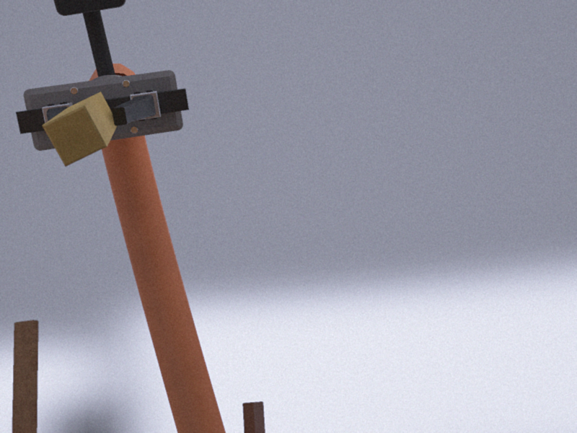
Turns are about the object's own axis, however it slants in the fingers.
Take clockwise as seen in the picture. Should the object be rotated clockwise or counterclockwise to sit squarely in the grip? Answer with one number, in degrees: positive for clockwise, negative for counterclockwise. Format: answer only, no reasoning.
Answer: 18
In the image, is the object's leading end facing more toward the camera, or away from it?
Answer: toward
